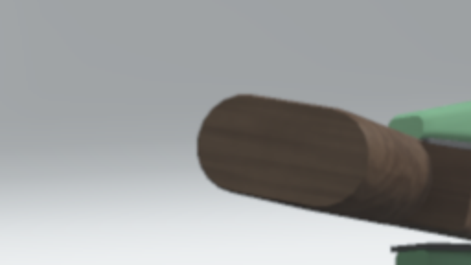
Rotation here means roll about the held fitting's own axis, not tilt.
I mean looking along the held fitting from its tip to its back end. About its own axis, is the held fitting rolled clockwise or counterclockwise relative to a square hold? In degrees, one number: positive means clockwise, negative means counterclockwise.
14.9

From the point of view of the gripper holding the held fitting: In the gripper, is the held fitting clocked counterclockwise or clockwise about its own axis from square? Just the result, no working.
Counterclockwise
